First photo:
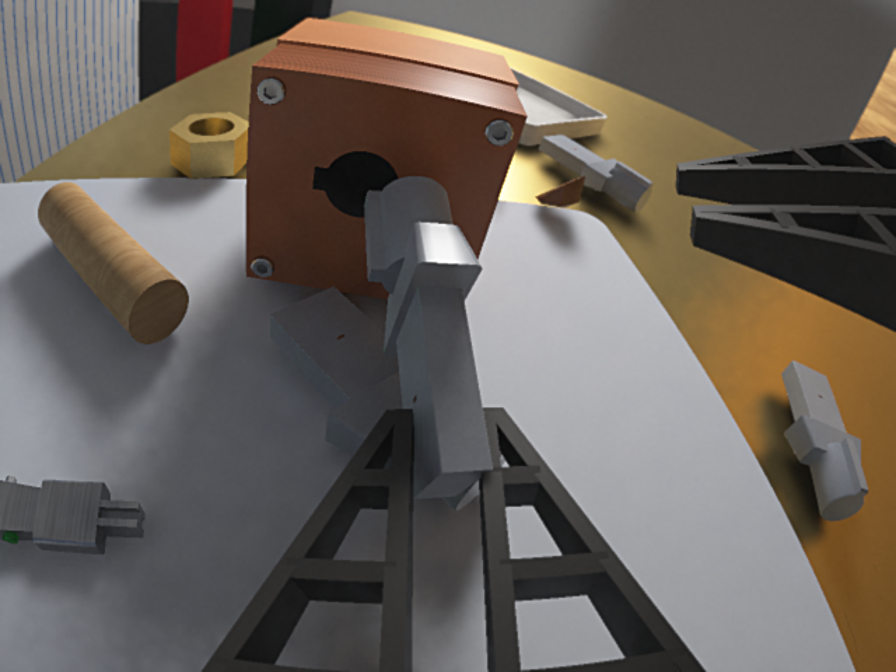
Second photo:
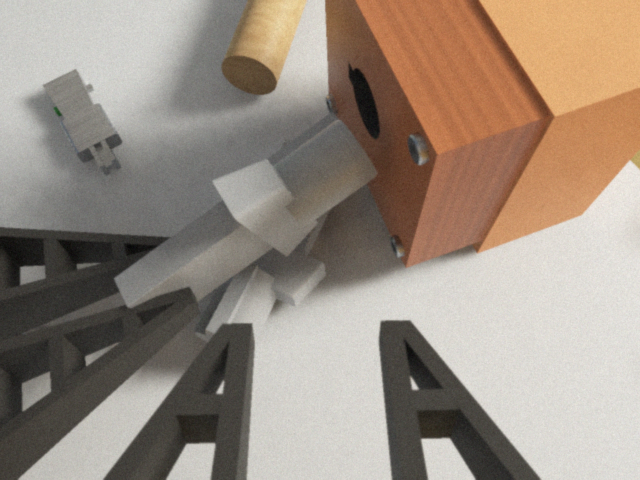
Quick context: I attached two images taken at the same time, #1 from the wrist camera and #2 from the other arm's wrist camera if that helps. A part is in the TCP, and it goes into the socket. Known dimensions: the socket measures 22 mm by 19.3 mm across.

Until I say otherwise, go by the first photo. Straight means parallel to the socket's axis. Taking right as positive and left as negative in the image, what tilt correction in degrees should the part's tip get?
10°

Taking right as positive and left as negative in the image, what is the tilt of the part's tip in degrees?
-10°

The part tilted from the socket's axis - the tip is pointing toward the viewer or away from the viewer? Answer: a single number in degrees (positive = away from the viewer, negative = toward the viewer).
-16

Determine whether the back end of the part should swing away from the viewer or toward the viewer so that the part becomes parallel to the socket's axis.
toward

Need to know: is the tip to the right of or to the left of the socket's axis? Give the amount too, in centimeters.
1.3 cm right

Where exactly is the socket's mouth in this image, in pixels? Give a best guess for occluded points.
(361, 185)

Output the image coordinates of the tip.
(412, 200)

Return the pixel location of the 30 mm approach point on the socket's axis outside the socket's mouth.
(343, 253)

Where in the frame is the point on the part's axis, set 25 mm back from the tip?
(422, 286)

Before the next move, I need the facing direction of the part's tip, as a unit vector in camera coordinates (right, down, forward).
[-0.13, -0.88, 0.47]

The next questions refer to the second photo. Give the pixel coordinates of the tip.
(358, 146)

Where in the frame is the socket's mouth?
(365, 104)

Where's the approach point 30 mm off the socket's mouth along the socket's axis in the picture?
(257, 139)

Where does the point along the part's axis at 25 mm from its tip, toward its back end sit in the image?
(277, 204)

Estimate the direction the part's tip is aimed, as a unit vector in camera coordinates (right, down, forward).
[0.82, -0.57, -0.08]

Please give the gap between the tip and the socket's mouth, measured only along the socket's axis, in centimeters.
0.7

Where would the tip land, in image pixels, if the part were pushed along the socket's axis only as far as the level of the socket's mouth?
(385, 137)

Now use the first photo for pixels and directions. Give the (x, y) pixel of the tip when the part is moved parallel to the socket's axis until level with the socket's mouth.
(413, 186)
